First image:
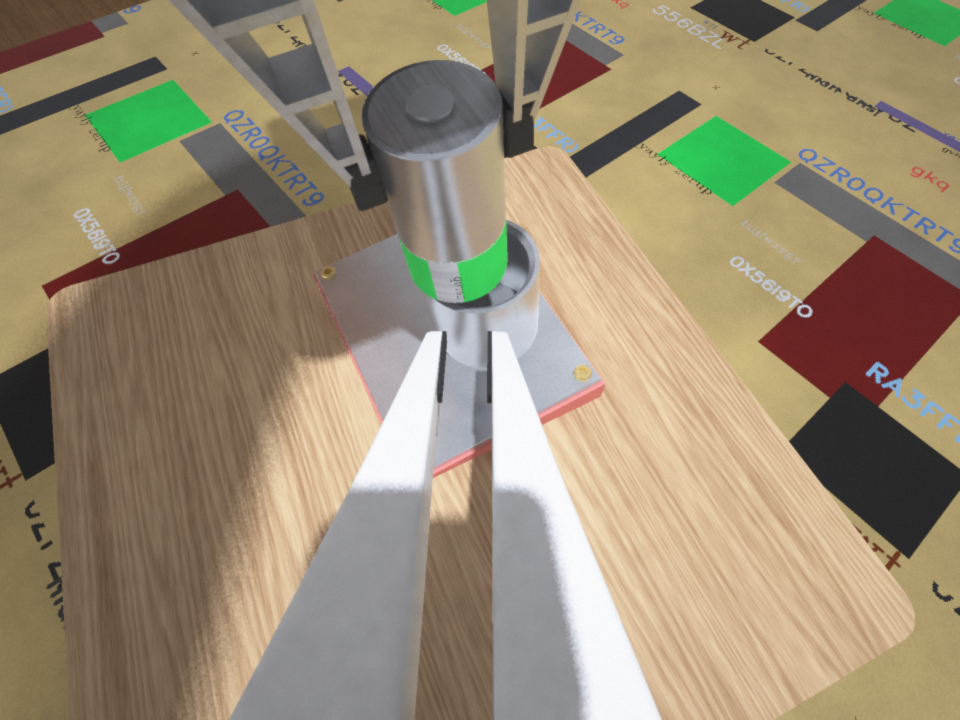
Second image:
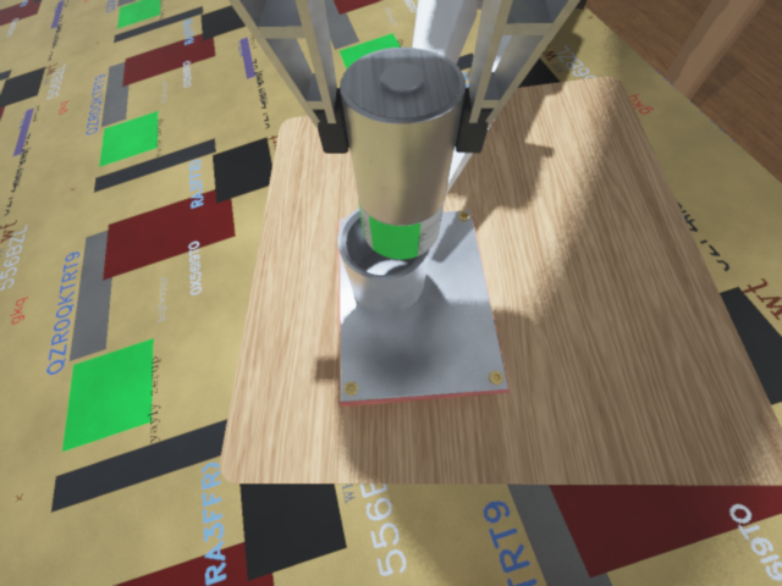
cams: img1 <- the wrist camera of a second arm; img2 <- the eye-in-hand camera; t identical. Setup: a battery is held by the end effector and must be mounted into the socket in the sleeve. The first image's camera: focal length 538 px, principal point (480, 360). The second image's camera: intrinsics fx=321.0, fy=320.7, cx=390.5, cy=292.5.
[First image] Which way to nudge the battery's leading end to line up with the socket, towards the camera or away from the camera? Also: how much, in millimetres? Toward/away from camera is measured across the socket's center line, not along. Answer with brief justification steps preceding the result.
The first image: tip at (458, 260), socket at (479, 262)
The second image: tip at (401, 227), socket at (384, 238)
Let g be the gap along the axis, d the offset away from the first image's camera, and s the offset to the right in the first image
s ≈ -7.0 mm
In the first image it looks 1.3 mm out along the axis: 0.61 g + 0.79 d + 0.02 s = 1.3
In the second image it looks 4.1 mm out along the axis: 0.56 g - 0.78 d + 0.28 s = 4.1
Solving: g = 6.4 mm, d = -3.1 mm
Answer: Away, 3.1 mm

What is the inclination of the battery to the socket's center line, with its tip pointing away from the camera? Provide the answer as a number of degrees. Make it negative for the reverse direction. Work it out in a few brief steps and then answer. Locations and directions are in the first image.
Tip at (458, 260)
50 mm back along its center line: (437, 143)
If it were straight, that would be at (434, 138)
The difference has a component of 5.4 px towards the camera
At about 2.78 px/mm, that's 5.4 / 2.78 = 1.9 mm
Its tail end leans asin(1.9 / 50) = 2° that way, so its tip points away from the camera
Answer: 2
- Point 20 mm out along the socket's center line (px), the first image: (473, 223)
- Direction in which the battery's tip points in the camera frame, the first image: [0.07, 0.42, 0.91]
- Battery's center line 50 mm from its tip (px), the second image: (402, 120)
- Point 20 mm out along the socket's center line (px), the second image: (382, 209)
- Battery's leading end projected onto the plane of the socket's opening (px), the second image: (400, 235)
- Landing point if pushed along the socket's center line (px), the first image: (460, 272)
